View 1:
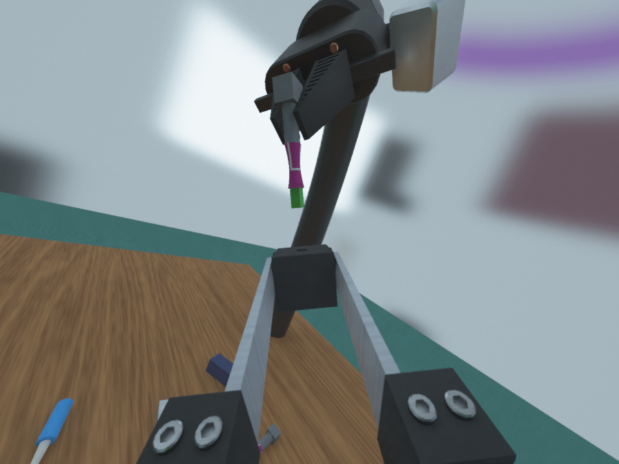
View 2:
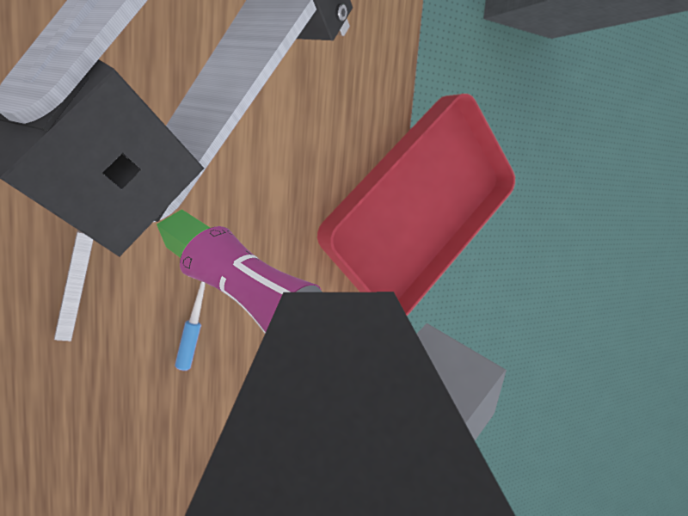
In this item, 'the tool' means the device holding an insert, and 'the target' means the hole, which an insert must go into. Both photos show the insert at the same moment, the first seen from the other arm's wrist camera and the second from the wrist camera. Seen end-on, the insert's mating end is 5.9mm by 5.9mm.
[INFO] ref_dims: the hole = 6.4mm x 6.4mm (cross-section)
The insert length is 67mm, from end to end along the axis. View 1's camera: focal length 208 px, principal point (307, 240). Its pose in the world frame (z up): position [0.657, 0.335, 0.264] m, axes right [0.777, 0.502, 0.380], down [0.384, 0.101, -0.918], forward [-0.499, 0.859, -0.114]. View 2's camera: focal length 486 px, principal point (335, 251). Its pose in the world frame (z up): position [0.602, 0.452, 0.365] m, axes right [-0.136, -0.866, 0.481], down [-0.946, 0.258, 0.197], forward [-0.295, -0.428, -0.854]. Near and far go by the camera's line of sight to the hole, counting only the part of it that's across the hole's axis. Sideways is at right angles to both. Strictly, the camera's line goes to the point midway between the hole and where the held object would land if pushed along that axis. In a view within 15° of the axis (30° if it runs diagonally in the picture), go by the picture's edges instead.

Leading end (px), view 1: (297, 207)
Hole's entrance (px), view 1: (301, 250)
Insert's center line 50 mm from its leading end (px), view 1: (290, 116)
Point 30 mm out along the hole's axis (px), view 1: (297, 199)
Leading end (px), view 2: (173, 227)
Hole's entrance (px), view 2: (122, 171)
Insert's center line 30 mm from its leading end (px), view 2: (273, 297)
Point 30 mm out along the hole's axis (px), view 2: (191, 230)
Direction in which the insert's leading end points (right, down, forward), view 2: [-0.74, -0.41, 0.54]
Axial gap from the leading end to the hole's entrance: 25 mm
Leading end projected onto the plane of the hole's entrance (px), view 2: (116, 177)
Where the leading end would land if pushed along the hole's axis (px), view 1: (301, 249)

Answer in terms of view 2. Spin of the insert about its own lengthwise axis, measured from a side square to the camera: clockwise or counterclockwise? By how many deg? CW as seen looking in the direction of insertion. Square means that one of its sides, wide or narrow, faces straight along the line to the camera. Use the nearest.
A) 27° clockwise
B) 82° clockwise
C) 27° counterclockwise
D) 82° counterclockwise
A

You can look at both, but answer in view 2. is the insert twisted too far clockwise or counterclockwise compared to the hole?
clockwise

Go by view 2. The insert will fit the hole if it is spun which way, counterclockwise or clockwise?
counterclockwise

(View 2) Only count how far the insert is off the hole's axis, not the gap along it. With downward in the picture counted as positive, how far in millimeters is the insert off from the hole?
+2 mm

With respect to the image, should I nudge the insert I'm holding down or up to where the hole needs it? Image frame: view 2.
up

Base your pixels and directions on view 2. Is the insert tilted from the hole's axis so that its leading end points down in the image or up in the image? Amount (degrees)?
Down, 4°

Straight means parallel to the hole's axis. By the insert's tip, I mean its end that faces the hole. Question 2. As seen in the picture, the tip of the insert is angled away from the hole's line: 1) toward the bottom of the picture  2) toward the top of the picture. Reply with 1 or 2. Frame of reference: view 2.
1

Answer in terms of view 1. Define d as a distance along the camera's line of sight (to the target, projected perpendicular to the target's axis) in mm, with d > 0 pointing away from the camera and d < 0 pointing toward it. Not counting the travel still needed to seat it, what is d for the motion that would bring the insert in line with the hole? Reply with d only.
-2

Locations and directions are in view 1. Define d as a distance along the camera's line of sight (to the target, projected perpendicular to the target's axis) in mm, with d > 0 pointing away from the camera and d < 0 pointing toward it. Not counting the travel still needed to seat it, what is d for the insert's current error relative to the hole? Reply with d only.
2

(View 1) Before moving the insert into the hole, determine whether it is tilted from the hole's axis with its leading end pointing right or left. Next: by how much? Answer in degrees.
Left, 1°

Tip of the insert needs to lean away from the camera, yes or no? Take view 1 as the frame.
No

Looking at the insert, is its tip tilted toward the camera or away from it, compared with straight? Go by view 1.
away
